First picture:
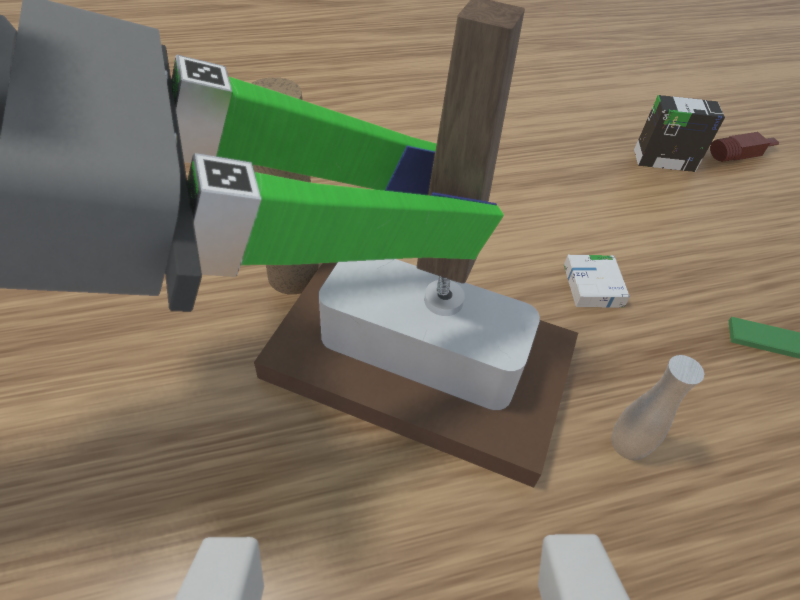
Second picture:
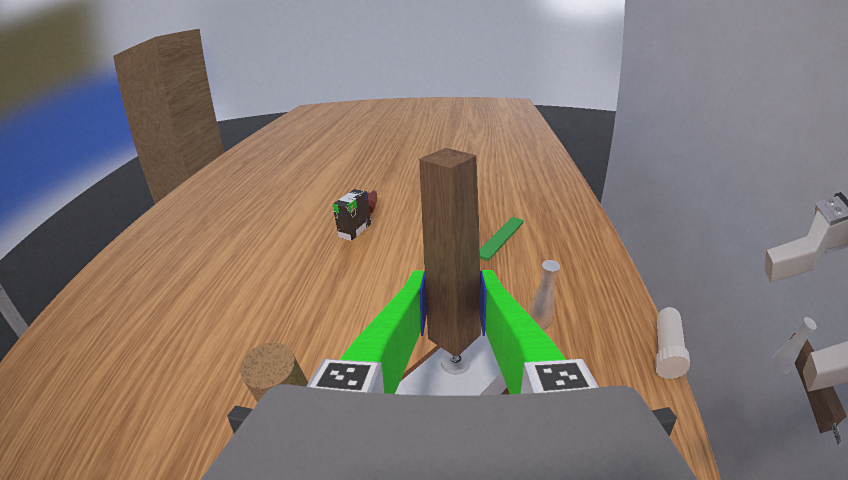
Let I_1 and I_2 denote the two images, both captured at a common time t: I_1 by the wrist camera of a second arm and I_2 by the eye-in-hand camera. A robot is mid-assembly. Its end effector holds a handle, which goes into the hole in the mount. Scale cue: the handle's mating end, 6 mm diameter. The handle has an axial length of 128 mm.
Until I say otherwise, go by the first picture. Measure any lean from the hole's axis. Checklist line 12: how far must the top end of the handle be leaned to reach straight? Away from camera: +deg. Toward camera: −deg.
-2°
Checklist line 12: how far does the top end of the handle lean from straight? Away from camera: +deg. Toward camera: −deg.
2°
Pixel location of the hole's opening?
[444, 294]
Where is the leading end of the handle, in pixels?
[442, 290]
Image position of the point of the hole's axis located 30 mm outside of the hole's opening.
[453, 249]
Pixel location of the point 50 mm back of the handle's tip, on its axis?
[457, 208]
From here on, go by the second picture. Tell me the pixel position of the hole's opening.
[455, 358]
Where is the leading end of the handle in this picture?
[454, 357]
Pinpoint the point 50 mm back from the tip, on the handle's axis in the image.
[453, 299]
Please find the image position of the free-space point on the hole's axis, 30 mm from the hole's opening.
[456, 326]
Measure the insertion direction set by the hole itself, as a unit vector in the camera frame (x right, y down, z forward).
[0.04, 0.84, 0.54]
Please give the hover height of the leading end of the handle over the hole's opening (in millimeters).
2.0 mm
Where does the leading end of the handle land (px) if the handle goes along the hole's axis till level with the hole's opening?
[454, 359]
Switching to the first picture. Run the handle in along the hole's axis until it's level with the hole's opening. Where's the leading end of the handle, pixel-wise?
[442, 293]
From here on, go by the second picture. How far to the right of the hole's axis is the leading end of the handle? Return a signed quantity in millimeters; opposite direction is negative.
-0.6
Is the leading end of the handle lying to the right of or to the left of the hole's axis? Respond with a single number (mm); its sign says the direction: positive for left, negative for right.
0.6
